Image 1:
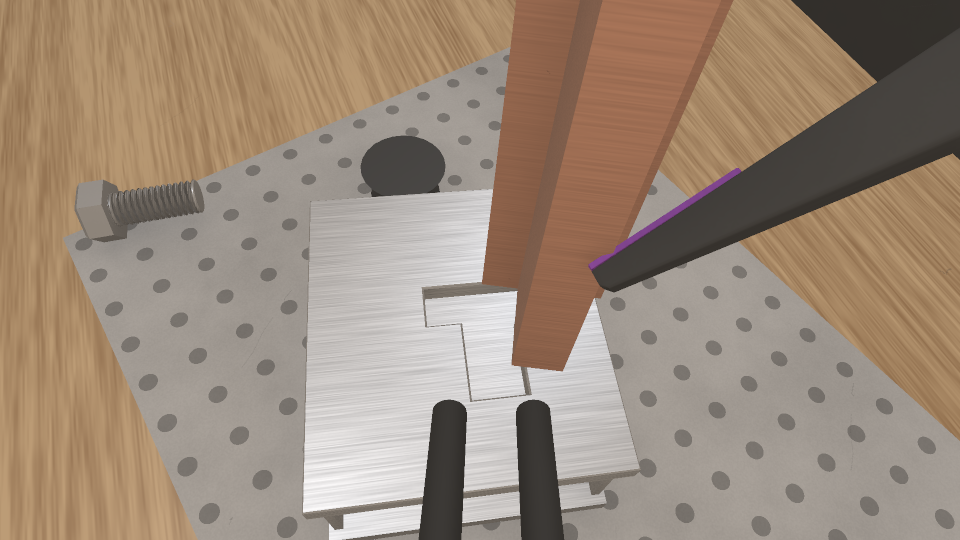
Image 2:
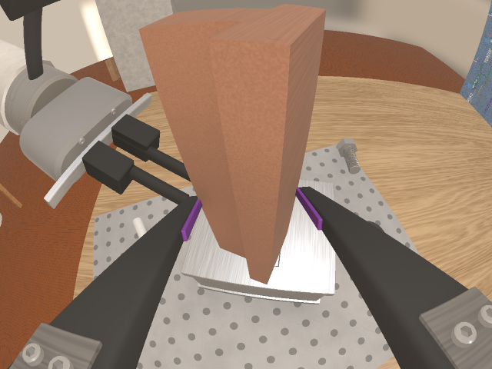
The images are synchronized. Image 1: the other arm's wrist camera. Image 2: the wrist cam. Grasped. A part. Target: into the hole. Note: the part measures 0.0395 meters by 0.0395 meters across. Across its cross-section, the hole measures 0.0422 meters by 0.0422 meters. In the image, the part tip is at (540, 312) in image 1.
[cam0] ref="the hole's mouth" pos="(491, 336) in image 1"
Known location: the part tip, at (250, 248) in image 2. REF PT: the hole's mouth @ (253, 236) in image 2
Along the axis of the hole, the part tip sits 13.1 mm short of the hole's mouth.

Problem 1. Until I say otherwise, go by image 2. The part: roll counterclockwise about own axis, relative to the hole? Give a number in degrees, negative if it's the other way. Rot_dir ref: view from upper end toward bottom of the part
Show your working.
Across its bottom, its midline runs from (224, 238) to (277, 258)
Matched to the hole, that would run from (222, 244) to (279, 252)
So it's rolled about 13° clockwise
=> -13
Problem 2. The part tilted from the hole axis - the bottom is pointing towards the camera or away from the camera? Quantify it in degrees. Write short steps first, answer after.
If it were straight, the part would be seen about 22° from end-on
It's seen about 20° from end-on
Its upper end leans 22 - 20 = 2° towards the camera, so its bottom points away from the camera
=> Away, 2 deg
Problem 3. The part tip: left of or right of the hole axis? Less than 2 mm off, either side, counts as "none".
Left
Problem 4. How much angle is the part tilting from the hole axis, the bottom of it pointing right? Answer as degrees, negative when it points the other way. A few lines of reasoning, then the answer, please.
Bottom at (250, 248)
50 mm back along its center line: (246, 213)
If it were straight, that would be at (245, 211)
The difference has a component of 0.8 px right
At about 2.03 px/mm, that's 0.8 / 2.03 = 0.4 mm
Its upper end leans asin(0.4 / 50) = 0° that way
=> 0
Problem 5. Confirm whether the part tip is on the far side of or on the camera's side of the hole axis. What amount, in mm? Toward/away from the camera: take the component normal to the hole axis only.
Camera's side, 14.7 mm
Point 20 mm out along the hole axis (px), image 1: (495, 307)
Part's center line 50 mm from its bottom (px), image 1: (568, 214)
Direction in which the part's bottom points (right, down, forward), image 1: [-0.08, 0.55, 0.83]
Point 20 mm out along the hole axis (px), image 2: (252, 224)
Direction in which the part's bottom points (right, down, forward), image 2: [0.04, 0.58, 0.81]
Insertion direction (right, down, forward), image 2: [0.05, 0.60, 0.80]
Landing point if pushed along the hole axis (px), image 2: (251, 254)
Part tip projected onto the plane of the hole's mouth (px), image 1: (535, 330)
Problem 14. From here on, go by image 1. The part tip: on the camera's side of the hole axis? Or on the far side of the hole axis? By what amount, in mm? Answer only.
Far side, 5.7 mm
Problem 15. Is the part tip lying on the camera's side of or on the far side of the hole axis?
Far side
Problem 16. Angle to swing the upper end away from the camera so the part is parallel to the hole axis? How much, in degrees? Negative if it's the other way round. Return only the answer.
-1
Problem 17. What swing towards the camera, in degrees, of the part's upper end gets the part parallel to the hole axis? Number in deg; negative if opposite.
+1
